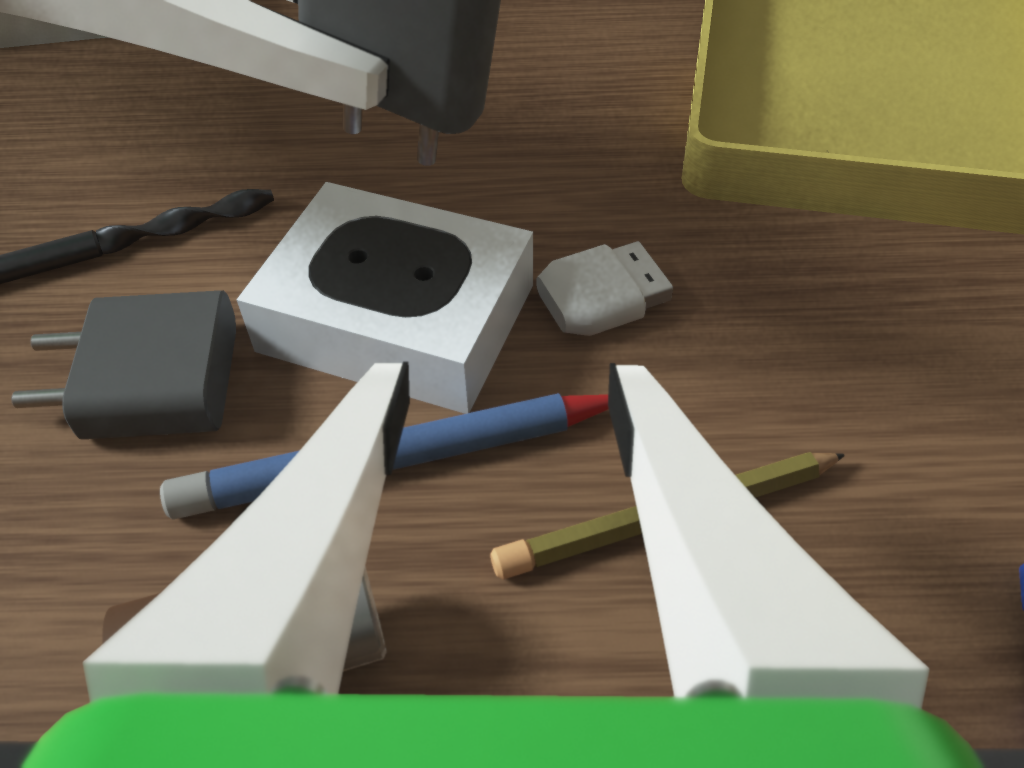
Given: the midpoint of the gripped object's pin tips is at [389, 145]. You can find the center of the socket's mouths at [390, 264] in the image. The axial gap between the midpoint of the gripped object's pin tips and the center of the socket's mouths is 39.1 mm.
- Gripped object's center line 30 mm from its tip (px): [395, 30]
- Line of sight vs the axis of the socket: 46.4 degrees
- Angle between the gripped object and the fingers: 90.0 degrees
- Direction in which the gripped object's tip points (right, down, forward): [-0.15, 0.57, 0.81]
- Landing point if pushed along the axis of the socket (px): [406, 268]
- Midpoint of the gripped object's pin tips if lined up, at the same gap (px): [370, 141]

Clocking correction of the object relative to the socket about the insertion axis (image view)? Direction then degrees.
CCW 3.0 deg

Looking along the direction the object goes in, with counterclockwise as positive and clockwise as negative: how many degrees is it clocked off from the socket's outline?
-3.0°

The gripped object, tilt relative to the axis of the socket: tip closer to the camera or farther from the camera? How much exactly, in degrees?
Farther, 4.9 degrees

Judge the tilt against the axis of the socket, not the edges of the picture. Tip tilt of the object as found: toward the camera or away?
As found, the tip is tilted 4.9° away from the camera.

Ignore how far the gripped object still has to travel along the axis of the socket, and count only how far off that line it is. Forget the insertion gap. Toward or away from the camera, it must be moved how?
Away from the camera

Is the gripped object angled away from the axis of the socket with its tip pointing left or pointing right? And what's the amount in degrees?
Left, 8.8 degrees

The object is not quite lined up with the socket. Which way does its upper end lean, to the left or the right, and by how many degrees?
To the right, 8.8°

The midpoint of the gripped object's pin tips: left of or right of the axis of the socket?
Right

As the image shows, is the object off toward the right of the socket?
Yes
